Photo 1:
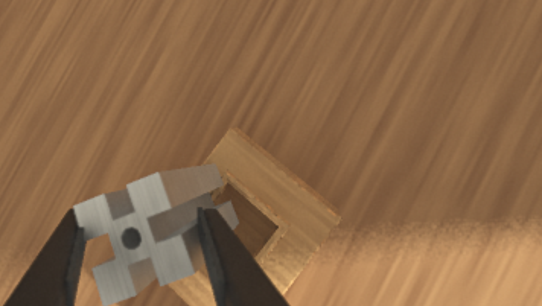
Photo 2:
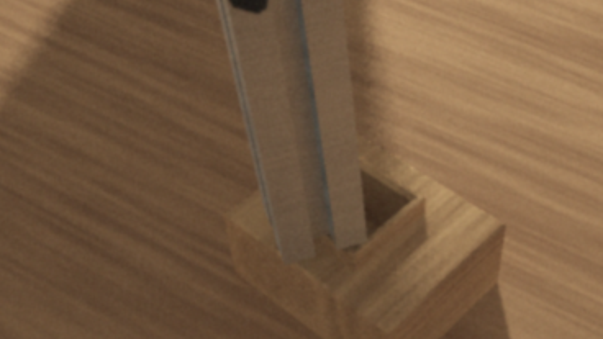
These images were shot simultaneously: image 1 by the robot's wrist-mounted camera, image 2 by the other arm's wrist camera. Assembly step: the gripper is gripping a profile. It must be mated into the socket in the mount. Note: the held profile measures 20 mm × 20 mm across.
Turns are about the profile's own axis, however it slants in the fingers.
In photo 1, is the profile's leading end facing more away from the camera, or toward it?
away
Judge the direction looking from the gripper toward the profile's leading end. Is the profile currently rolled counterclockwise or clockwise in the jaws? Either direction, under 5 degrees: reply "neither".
counterclockwise
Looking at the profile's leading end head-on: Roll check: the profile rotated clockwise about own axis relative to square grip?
yes
